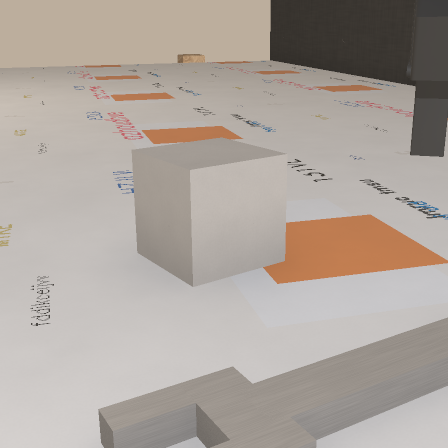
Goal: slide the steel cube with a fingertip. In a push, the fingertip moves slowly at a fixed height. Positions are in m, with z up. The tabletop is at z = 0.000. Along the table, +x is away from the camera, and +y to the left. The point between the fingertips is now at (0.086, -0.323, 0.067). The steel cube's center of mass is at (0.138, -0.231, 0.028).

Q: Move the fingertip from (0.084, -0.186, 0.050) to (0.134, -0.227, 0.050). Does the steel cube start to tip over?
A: No
